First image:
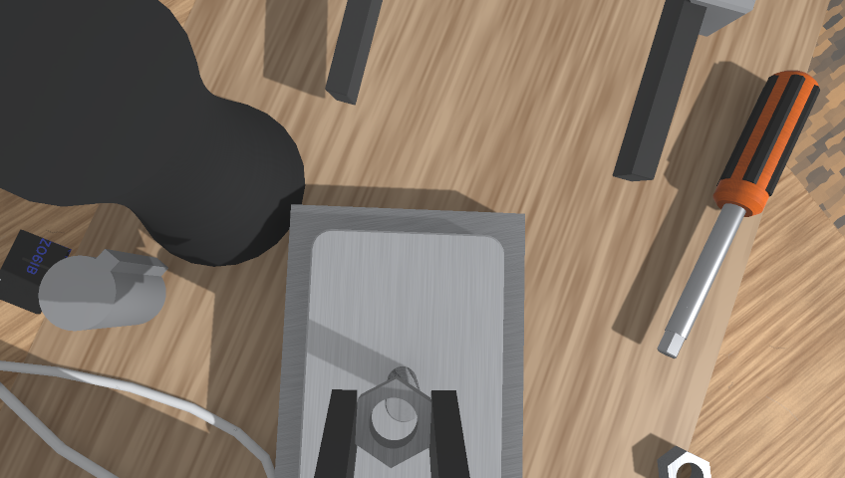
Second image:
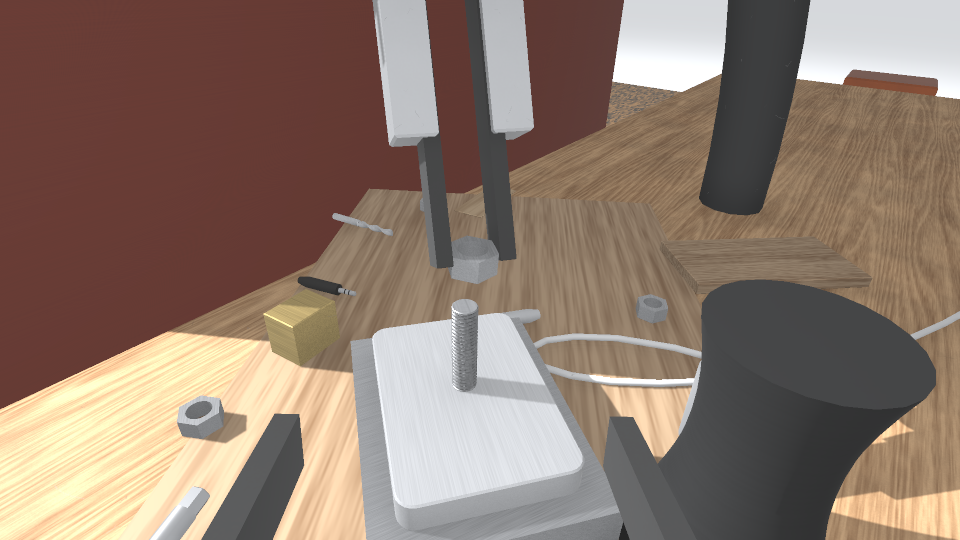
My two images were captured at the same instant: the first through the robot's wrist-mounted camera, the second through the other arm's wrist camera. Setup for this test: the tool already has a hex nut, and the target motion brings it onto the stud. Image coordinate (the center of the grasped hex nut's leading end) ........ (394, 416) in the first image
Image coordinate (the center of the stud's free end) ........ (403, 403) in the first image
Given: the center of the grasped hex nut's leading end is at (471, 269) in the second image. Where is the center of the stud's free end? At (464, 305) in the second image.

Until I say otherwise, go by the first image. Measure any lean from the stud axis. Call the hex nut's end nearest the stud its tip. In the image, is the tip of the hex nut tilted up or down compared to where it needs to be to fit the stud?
down

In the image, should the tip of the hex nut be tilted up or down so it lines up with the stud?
up
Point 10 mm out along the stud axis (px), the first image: (404, 409)
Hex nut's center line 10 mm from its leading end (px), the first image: (393, 422)
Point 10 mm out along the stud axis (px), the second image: (465, 286)
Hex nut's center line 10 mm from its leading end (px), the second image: (472, 249)
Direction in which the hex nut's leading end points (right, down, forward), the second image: [-0.06, 0.84, 0.54]
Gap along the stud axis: 17.7 mm
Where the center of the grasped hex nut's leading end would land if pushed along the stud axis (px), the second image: (471, 304)
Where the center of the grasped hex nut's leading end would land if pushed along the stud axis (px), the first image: (394, 404)

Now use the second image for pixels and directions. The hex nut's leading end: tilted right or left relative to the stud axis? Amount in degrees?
Left, 2°

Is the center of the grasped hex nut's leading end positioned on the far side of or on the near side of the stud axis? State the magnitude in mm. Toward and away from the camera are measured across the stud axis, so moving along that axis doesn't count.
Far side, 1.0 mm
